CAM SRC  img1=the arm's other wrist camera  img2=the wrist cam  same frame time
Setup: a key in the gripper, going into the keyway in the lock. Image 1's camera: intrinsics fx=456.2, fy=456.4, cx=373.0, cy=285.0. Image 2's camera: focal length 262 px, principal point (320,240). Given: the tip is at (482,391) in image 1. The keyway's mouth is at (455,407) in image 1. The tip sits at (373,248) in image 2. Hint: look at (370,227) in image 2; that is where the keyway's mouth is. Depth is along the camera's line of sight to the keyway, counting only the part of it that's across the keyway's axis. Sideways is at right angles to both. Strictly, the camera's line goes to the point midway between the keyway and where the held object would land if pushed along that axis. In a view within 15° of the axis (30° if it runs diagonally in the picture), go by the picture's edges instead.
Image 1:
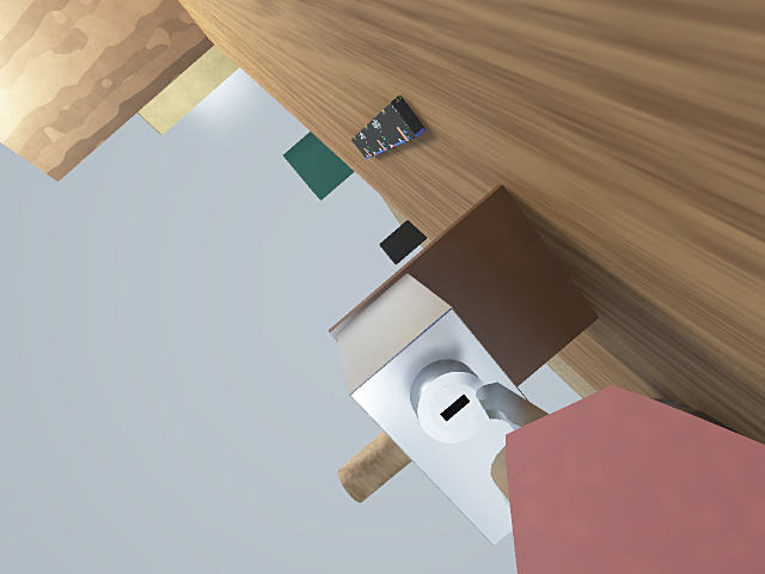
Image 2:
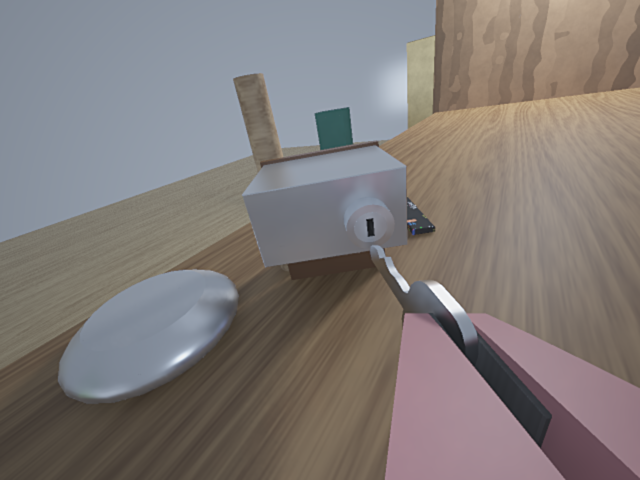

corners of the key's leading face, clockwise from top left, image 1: (476,389), (484,384), (489,393), (481,398)
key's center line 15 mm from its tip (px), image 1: (504,407)
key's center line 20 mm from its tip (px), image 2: (393,276)
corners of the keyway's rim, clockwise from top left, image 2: (366,219), (373,217), (374,235), (367,237)
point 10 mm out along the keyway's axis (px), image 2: (375,238)
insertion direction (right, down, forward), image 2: [-0.03, -0.47, 0.88]
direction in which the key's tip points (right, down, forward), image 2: [-0.20, -0.50, 0.84]
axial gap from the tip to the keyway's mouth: 2.8 mm
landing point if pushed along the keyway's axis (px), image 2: (372,244)
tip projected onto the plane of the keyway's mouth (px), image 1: (479,387)
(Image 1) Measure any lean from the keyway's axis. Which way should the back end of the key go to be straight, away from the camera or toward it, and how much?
Away from the camera, 9.3 degrees.
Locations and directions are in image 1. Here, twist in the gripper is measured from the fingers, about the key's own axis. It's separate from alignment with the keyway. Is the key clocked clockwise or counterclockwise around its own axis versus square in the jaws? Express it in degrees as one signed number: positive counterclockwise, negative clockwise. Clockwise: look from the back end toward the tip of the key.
-2.1
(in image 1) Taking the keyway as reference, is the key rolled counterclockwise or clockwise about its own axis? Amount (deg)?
11.4 deg clockwise
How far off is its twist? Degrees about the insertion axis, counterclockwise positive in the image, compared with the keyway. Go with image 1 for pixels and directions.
-11.4
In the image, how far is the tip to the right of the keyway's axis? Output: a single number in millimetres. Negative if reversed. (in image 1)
8.6
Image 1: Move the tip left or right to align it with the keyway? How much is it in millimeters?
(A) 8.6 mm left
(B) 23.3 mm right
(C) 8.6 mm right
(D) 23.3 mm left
A
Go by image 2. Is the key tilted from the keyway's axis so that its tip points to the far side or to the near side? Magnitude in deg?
7.0 deg to the near side
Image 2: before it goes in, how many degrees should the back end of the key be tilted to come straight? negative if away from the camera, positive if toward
+7.0°
